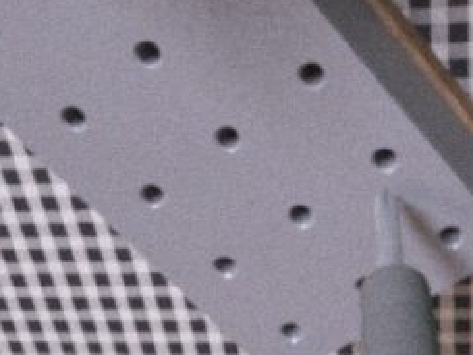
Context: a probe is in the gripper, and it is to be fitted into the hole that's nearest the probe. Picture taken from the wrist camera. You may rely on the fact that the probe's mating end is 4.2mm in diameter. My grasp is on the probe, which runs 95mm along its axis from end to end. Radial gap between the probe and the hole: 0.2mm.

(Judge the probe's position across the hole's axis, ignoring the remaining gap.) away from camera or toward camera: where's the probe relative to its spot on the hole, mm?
away from camera, 4.0 mm
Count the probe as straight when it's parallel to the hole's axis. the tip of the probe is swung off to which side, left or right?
left
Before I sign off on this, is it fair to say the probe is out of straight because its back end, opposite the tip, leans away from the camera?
No
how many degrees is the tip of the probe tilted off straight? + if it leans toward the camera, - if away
-2.8°
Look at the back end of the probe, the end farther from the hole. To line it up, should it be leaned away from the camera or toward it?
Away
